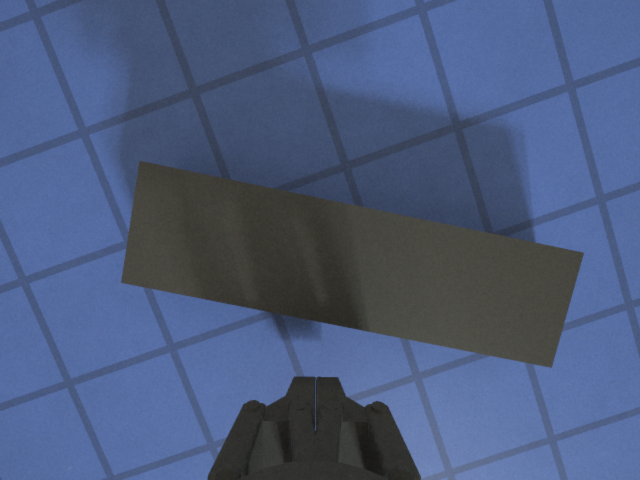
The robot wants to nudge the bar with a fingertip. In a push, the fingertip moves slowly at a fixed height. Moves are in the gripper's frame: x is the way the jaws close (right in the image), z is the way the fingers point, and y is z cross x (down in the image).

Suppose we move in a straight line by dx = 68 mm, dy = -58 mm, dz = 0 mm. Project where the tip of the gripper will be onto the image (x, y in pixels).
(496, 256)

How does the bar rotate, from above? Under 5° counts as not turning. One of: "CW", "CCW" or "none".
CCW

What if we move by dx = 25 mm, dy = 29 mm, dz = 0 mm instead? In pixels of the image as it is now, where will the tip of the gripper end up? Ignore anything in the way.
(375, 467)

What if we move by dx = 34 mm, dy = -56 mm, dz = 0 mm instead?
(405, 258)
